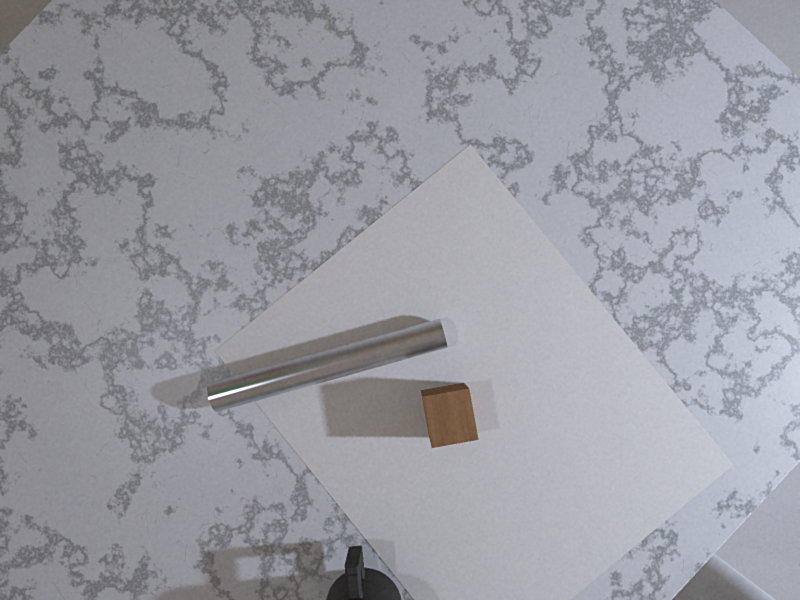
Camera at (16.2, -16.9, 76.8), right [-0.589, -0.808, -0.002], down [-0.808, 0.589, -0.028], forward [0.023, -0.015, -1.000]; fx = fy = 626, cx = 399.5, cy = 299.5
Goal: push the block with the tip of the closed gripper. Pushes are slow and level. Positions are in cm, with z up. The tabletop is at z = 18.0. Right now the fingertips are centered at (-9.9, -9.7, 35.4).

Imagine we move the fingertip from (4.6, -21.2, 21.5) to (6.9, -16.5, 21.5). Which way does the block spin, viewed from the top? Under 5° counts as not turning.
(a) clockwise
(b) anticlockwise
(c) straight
b
